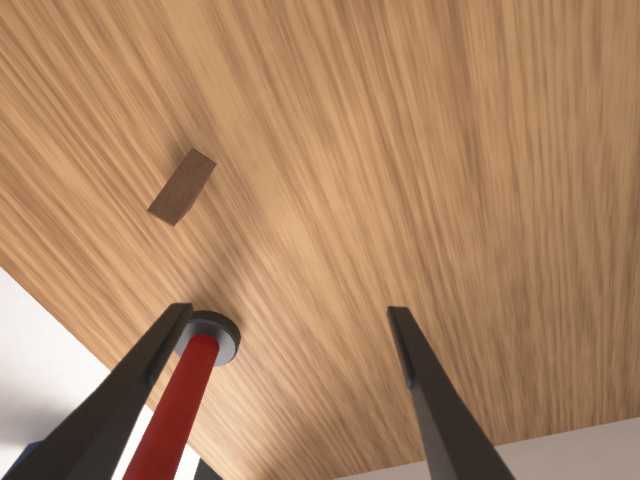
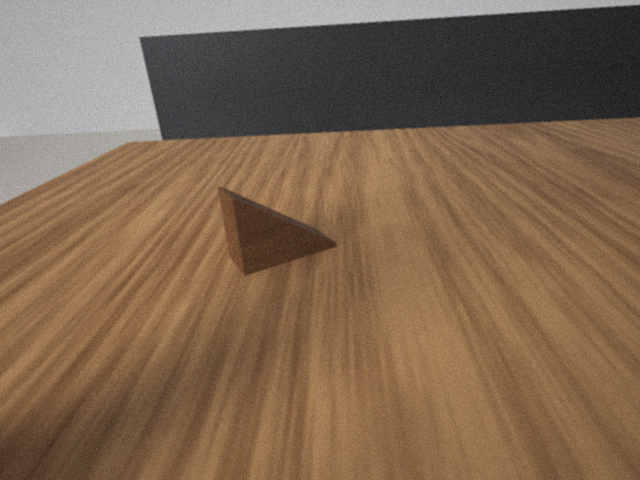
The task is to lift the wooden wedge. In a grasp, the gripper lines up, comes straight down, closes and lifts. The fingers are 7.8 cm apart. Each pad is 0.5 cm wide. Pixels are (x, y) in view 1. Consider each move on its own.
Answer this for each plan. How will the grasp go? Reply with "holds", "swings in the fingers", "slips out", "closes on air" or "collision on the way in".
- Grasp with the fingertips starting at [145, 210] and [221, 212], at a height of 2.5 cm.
slips out
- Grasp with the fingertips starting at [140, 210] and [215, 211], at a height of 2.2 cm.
slips out
